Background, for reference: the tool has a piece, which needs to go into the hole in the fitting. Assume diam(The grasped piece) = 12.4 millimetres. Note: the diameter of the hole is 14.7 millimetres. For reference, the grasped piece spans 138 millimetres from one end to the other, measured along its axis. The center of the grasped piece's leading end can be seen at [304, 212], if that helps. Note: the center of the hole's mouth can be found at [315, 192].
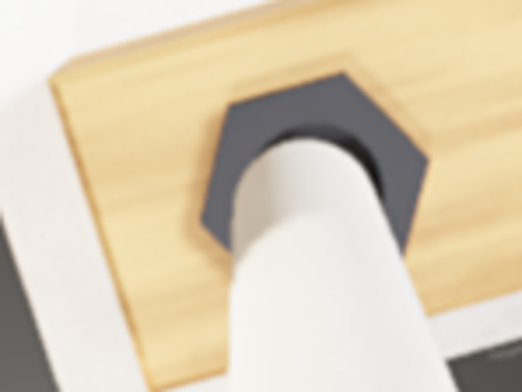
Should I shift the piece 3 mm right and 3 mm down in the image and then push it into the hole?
Yes. It's already straight, so go ahead.

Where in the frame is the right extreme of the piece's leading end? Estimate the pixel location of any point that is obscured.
[374, 211]

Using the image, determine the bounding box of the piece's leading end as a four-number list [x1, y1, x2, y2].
[234, 142, 373, 280]

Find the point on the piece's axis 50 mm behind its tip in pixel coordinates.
[334, 369]

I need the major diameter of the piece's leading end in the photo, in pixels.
140 px

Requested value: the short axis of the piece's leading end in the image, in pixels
138 px

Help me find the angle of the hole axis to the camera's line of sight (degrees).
9°

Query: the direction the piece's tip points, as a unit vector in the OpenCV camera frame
[-0.07, -0.33, 0.94]

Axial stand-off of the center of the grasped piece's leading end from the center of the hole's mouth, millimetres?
Unclear from nearly end-on: probably 16 to 35 mm. A side view would help.

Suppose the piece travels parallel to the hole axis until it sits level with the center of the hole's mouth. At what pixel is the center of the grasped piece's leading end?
[287, 164]

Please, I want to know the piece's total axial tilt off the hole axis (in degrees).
2°
